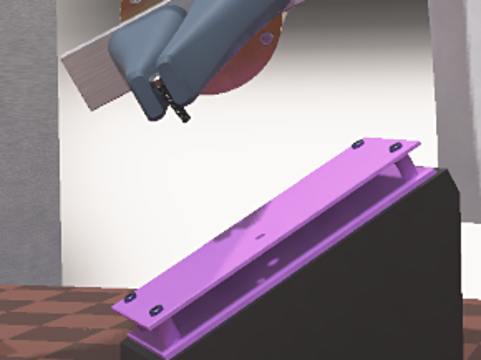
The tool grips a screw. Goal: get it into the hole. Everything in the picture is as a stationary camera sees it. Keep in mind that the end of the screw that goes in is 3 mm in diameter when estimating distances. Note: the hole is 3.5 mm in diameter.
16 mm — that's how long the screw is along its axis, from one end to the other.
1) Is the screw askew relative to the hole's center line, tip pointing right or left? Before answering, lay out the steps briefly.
Tip at (187, 120)
10 mm back along its center line: (167, 93)
If it were straight, that would be at (170, 90)
The difference has a component of 4.1 px left
At about 3.53 px/mm, that's 4.1 / 3.53 = 1.2 mm
Its tail end leans asin(1.2 / 10) = 7° that way, so its tip points right
So: Right

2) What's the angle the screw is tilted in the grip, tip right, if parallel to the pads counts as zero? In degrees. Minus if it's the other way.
4

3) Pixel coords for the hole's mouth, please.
(259, 236)

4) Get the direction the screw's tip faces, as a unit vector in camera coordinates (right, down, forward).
[0.55, 0.77, 0.33]

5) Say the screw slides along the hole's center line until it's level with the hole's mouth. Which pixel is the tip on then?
(254, 239)

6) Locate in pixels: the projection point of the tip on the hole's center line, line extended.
(192, 117)

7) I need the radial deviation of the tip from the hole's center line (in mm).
1.8 mm
